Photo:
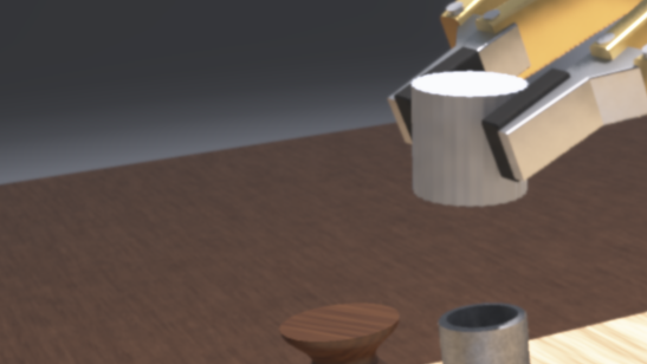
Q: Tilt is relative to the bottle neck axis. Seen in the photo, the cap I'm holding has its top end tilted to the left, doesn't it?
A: No

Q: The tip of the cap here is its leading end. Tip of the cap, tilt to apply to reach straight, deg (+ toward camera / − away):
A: 4°
